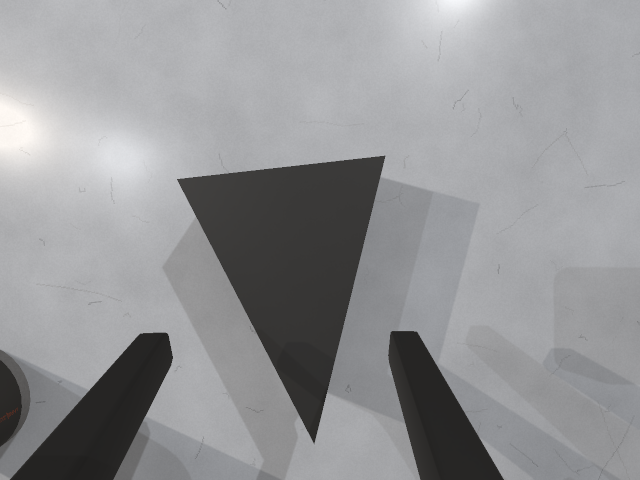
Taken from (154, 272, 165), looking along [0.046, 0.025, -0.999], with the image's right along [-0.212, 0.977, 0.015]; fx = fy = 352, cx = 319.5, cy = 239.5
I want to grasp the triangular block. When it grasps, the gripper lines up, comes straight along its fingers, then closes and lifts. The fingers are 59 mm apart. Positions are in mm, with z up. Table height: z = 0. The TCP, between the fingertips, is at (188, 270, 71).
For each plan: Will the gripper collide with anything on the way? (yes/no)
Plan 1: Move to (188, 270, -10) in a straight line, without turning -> yes
